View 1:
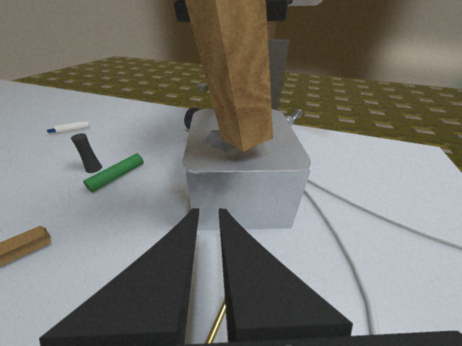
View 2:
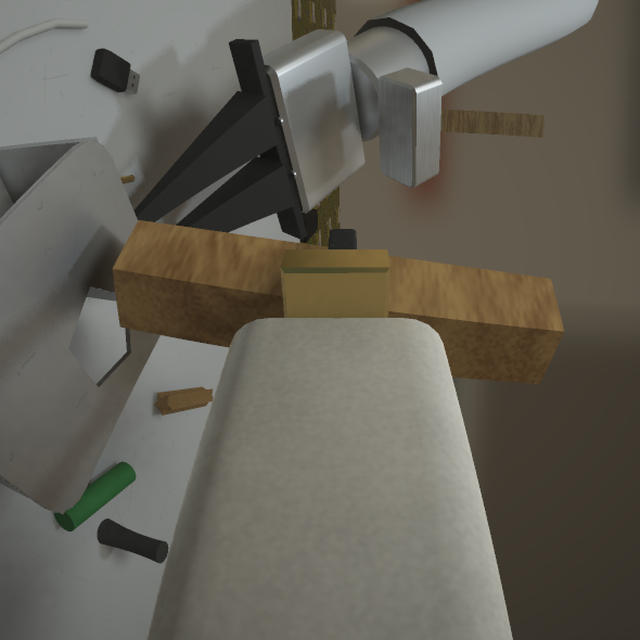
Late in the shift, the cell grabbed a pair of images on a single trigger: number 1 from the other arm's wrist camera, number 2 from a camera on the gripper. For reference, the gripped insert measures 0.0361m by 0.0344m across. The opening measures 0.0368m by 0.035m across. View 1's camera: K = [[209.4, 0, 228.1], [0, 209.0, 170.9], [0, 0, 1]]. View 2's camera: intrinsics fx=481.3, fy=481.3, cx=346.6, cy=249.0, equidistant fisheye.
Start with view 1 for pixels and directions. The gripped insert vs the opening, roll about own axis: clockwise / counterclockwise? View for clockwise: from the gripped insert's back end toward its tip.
clockwise
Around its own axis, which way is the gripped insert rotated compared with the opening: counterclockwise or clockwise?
clockwise
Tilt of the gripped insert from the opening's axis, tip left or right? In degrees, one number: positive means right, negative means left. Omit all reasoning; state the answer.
11.6
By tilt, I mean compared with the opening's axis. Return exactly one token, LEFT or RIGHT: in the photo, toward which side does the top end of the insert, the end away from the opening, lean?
LEFT
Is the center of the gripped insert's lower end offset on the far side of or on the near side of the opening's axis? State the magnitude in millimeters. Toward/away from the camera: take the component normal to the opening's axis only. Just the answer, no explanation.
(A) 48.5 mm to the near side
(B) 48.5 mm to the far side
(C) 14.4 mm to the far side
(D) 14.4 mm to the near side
D
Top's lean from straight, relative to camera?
7.4° toward the camera.
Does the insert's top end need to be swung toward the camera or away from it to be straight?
The top end needs to be swung away from the camera.
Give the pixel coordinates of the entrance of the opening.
[225, 138]
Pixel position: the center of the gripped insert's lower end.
[248, 133]
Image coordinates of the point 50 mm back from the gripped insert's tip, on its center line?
[236, 59]
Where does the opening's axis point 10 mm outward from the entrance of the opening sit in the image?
[225, 127]
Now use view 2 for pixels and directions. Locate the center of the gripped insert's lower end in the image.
[134, 274]
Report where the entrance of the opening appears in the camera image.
[104, 334]
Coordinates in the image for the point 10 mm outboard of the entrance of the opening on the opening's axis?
[125, 338]
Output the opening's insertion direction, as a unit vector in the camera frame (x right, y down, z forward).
[-0.98, -0.06, 0.19]
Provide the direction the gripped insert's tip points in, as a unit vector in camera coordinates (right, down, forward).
[-0.99, -0.14, -0.03]
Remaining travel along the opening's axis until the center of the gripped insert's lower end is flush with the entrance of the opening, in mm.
12.9 mm
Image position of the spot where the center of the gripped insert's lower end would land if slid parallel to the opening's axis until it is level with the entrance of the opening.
[106, 272]
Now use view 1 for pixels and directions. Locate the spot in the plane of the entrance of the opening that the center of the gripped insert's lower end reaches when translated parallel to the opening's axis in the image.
[246, 149]
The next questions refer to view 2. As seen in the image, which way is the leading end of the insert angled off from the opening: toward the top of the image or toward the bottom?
top
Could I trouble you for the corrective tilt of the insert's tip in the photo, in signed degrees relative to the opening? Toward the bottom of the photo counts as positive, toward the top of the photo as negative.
+2.6°
